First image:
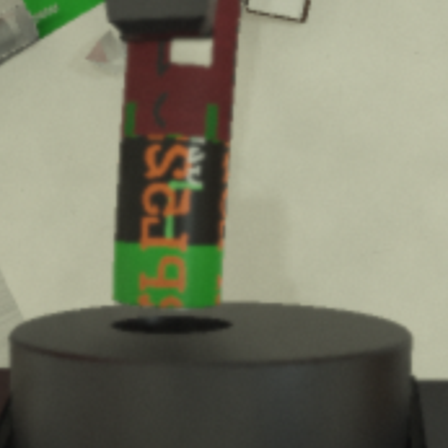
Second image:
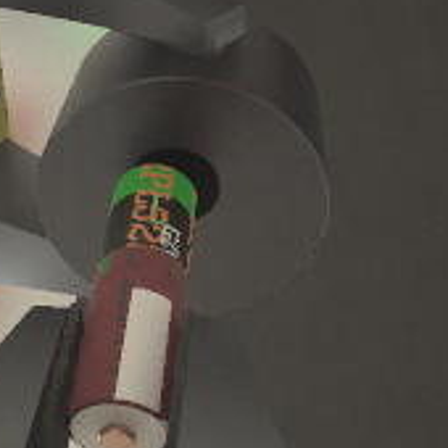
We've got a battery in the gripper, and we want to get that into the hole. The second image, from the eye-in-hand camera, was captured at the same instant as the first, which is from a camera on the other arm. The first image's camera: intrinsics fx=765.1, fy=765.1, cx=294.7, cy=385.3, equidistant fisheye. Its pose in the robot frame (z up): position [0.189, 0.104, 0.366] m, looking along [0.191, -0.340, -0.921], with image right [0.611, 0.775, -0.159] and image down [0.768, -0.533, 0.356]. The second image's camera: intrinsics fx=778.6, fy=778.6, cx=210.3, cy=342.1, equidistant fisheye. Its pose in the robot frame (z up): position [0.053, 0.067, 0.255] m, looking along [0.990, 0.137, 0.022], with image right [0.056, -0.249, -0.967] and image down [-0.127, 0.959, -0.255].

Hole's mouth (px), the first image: (171, 324)
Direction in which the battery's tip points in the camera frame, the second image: [0.05, -0.75, 0.65]
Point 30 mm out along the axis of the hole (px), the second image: (155, 301)

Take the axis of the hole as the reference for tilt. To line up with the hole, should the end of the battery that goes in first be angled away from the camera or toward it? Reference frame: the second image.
away

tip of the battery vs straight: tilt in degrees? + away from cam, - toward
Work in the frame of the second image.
-3°
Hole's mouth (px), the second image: (173, 186)
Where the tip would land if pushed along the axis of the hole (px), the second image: (157, 185)
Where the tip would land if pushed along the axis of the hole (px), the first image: (166, 327)
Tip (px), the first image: (166, 302)
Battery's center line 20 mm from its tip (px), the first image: (174, 149)
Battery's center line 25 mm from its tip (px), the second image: (139, 297)
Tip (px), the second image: (155, 195)

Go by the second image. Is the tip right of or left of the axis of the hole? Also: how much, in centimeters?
0.29 cm left

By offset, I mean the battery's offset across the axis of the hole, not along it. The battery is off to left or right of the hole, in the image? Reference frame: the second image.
Left
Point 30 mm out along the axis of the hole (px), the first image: (174, 100)

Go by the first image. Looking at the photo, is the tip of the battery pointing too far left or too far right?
It's pointing too far left.

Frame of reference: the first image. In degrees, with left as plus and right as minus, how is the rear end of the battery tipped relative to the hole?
-3°
